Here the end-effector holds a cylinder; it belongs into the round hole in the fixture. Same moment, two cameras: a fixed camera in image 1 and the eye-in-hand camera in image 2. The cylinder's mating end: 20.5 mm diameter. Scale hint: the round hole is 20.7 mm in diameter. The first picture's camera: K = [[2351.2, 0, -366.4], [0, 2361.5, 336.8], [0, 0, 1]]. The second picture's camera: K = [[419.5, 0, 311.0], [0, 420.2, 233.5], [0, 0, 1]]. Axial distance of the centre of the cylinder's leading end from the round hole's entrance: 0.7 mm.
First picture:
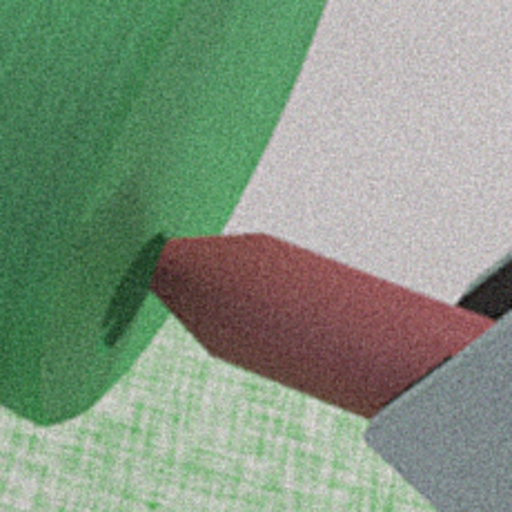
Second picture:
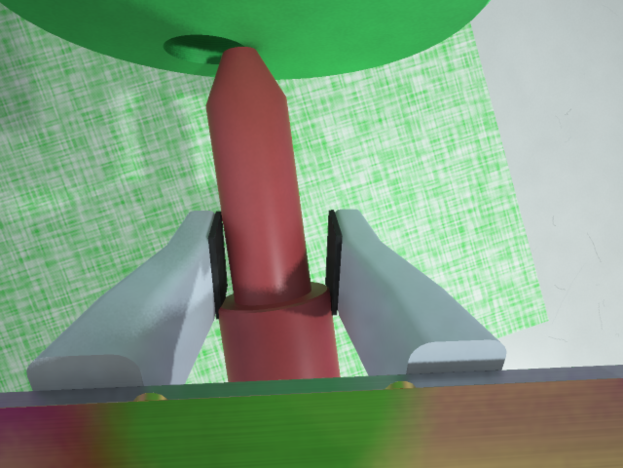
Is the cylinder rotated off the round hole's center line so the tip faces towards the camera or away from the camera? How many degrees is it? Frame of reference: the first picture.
5° towards
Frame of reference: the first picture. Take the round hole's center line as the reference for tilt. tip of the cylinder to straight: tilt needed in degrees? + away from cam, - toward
+5°
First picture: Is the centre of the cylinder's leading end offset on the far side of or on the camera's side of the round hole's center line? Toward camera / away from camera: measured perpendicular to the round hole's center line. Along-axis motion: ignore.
far side
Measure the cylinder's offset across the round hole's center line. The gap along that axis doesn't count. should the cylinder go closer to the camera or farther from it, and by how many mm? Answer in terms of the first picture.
closer to the camera, 6 mm
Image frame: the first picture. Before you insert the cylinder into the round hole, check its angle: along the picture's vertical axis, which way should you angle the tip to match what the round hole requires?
Up
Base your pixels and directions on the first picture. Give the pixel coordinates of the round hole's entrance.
x=131, y=293
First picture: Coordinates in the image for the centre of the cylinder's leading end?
x=160, y=264
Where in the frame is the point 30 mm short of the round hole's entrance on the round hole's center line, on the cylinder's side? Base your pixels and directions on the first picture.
x=312, y=383
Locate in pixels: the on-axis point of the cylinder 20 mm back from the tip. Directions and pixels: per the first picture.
x=284, y=313
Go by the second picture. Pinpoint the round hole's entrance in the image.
x=206, y=50
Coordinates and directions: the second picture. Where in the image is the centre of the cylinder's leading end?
x=239, y=53
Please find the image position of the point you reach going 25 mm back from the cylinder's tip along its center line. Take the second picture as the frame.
x=253, y=153
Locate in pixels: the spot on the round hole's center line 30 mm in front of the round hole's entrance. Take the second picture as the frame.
x=210, y=171
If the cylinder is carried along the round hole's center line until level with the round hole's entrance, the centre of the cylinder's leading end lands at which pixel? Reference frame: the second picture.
x=239, y=50
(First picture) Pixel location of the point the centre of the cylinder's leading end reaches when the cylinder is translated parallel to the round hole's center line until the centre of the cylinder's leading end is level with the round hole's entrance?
x=156, y=262
